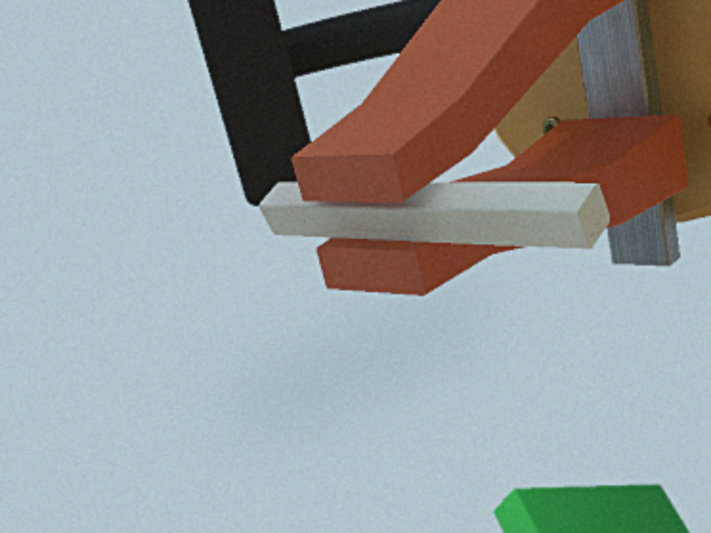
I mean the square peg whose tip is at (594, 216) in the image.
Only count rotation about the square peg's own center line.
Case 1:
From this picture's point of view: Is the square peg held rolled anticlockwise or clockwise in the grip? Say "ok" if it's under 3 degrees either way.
Anticlockwise

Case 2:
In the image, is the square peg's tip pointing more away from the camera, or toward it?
Toward
